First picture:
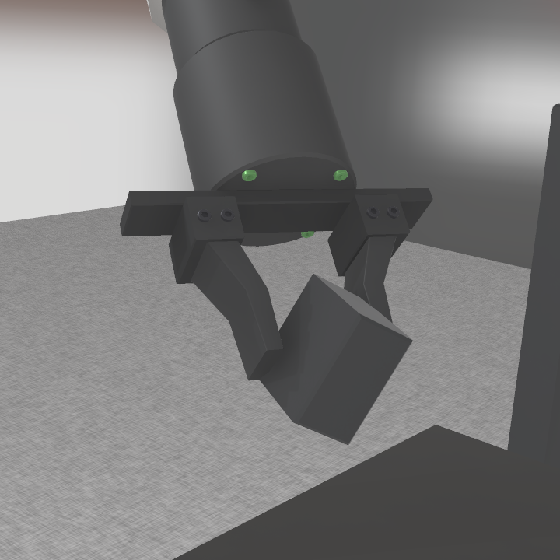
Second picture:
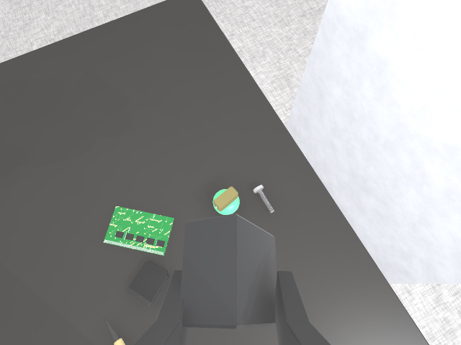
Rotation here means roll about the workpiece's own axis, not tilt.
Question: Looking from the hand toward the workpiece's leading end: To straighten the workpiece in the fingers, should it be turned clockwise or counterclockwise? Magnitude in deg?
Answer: clockwise, 27 deg
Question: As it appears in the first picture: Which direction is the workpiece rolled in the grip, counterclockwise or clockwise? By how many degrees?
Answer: clockwise, 27 deg
